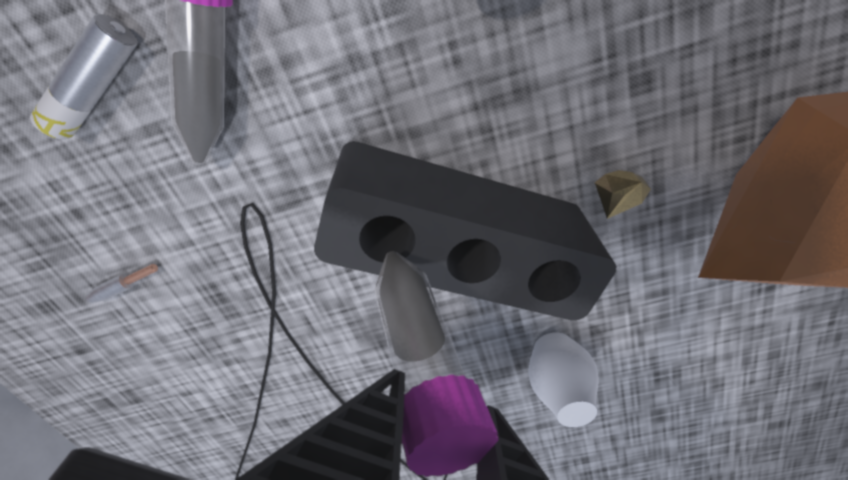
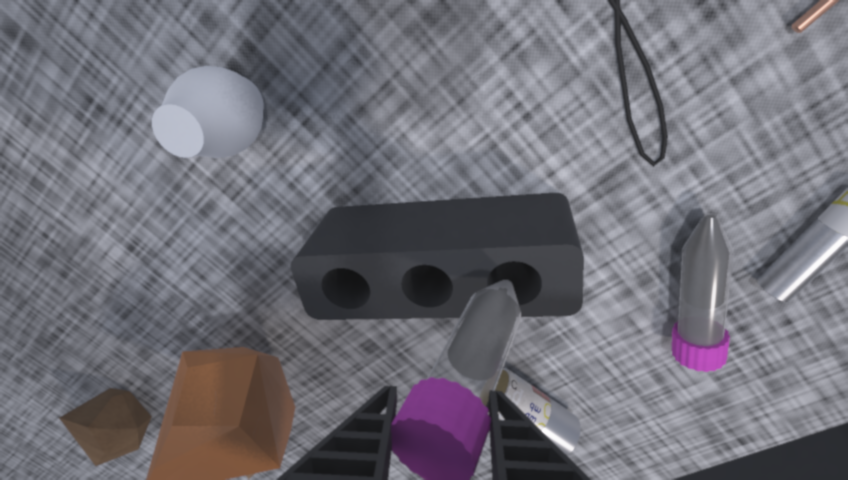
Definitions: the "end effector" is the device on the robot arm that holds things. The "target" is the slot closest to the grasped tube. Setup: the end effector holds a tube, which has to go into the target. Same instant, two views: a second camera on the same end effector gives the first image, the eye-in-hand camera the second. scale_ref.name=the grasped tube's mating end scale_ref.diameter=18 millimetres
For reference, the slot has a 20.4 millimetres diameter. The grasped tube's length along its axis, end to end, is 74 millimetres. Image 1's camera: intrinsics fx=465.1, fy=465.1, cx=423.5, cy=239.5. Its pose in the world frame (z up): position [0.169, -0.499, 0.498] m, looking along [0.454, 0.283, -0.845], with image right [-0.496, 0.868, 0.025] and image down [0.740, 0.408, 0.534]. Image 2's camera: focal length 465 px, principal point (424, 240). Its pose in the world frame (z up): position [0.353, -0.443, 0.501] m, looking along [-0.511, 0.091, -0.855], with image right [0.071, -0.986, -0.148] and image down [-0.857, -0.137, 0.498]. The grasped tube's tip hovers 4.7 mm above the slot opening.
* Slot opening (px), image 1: (387, 240)
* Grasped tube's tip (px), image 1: (392, 256)
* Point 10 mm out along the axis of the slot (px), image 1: (386, 255)
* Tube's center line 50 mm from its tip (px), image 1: (427, 370)
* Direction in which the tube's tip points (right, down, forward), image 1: [-0.25, -0.60, 0.76]
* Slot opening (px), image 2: (514, 284)
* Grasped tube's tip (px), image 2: (506, 285)
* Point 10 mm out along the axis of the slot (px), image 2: (514, 300)
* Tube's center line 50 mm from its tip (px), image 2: (461, 382)
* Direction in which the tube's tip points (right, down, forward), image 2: [0.39, -0.47, 0.79]
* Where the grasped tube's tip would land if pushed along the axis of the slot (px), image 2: (506, 277)
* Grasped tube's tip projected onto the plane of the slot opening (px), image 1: (392, 248)
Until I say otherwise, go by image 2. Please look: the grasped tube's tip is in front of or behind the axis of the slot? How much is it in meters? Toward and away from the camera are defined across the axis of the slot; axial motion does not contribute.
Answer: In front, 0.0029 m
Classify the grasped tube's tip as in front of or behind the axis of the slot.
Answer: In front
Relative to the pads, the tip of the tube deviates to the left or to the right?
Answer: Right
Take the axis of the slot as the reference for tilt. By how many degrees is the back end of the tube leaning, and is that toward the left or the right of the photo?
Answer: 14°, toward the left.
